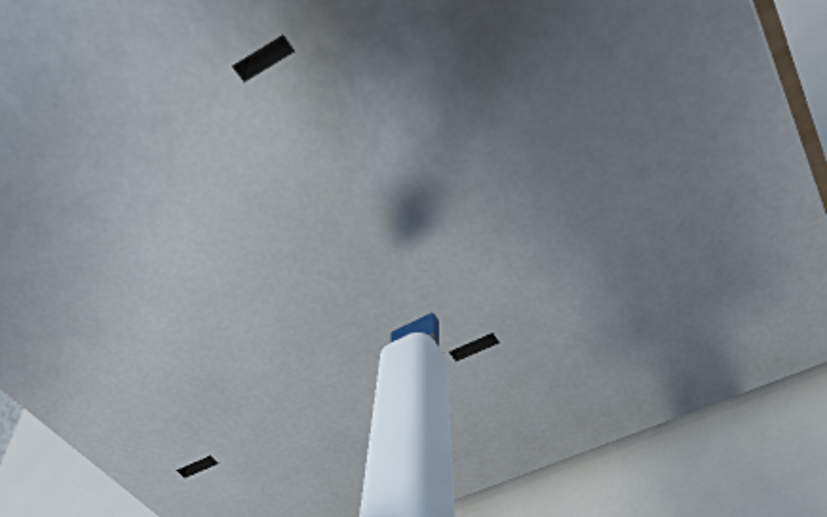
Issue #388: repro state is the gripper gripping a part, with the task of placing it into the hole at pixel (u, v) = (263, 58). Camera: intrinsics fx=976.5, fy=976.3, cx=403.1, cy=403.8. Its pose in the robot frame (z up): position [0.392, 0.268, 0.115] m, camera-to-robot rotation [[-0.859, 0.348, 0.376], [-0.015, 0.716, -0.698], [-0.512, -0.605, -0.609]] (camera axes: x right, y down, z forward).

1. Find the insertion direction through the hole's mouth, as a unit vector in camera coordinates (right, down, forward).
[0.00, -0.71, 0.70]
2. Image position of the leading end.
[415, 325]
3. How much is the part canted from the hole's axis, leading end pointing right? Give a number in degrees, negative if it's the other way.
2
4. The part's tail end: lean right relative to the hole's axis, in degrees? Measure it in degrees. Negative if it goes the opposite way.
-2
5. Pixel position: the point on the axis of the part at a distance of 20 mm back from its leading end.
[410, 434]
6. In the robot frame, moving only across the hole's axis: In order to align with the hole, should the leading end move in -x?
Yes
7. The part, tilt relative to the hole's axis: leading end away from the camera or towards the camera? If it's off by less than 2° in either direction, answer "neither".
Away
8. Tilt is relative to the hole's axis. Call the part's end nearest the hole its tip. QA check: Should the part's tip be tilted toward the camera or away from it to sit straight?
The tip should be tilted 4° toward the camera.
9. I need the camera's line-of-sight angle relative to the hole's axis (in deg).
27
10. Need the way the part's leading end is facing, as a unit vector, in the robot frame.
[0.03, -1.00, -0.08]
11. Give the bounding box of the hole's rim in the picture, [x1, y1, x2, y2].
[231, 34, 295, 82]
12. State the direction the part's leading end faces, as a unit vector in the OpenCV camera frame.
[0.03, -0.65, 0.76]
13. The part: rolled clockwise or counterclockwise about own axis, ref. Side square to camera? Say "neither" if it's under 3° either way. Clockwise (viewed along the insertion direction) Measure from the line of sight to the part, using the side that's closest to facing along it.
Counterclockwise
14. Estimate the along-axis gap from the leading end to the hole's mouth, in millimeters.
10
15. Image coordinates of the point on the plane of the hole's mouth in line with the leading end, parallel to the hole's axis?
[414, 277]
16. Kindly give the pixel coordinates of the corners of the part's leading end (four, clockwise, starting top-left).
[391, 331], [433, 311], [439, 319], [397, 339]
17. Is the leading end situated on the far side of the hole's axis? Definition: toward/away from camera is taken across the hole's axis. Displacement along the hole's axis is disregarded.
Yes
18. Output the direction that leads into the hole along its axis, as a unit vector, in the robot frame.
[0.02, -1.00, 0.00]
